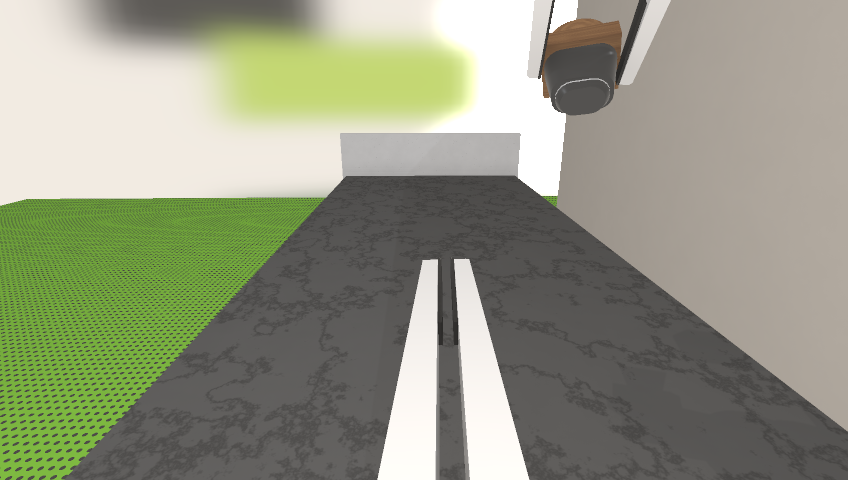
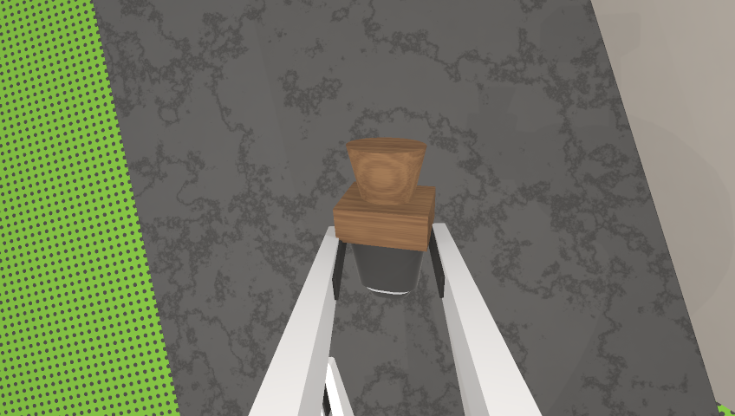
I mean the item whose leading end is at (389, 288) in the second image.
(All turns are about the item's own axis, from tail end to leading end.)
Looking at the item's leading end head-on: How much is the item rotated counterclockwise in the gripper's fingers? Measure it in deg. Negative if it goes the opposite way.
13.7
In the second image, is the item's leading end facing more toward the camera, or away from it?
Away
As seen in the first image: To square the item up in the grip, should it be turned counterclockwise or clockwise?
Clockwise
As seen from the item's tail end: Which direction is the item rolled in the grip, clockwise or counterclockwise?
Clockwise
